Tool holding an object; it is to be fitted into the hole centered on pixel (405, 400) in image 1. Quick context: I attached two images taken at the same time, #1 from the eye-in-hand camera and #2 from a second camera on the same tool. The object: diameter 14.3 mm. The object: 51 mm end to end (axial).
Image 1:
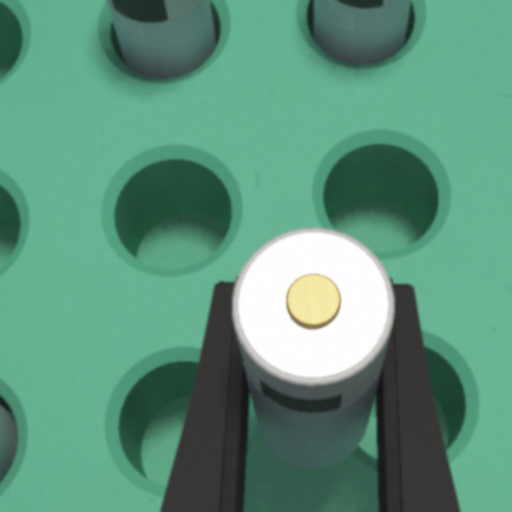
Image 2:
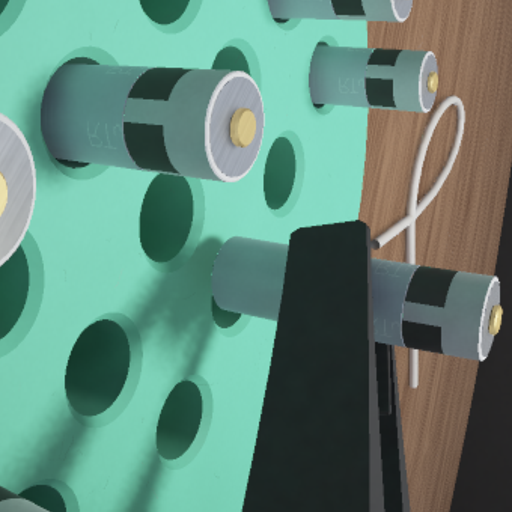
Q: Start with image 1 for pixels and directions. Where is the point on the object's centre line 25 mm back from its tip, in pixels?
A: [313, 367]
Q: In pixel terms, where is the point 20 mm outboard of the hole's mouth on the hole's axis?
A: [418, 366]
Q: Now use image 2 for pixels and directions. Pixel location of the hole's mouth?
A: [237, 291]
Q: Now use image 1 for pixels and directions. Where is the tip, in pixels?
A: [313, 411]
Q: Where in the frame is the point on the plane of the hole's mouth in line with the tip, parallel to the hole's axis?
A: [312, 418]
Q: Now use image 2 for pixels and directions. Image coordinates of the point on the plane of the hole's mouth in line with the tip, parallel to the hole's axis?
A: [211, 268]
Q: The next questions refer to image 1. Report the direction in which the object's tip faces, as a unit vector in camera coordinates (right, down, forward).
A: [-0.03, 0.38, 0.92]
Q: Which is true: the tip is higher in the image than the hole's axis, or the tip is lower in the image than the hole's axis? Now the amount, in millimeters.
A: 2.3 mm lower
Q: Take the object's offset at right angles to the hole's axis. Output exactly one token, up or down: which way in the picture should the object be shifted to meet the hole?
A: up
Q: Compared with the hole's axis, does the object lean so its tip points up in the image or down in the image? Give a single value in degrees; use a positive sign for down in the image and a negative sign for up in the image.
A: 0
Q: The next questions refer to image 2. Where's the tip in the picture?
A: [230, 272]
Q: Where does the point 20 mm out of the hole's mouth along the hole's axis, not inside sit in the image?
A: [325, 309]
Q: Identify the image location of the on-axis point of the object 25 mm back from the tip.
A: [351, 295]
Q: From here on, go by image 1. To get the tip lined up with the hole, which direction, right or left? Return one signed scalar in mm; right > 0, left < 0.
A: 12.1
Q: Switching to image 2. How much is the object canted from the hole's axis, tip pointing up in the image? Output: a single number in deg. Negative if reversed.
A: 0
